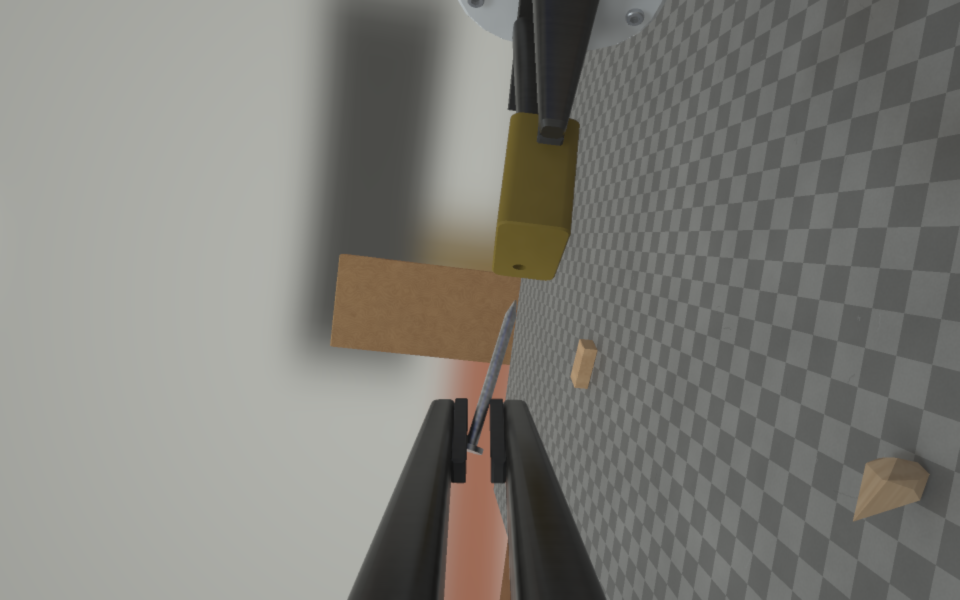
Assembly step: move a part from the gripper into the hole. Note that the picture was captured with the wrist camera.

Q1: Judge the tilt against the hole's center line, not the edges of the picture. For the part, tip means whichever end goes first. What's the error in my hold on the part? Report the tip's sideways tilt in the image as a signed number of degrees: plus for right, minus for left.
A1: 10°
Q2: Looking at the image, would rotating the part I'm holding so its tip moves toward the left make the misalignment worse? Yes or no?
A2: No
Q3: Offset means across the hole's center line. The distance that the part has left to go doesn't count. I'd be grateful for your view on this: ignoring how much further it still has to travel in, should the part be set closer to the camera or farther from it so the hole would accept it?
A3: farther
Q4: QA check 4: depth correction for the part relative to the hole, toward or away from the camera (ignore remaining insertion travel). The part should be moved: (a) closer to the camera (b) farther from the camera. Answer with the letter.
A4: b
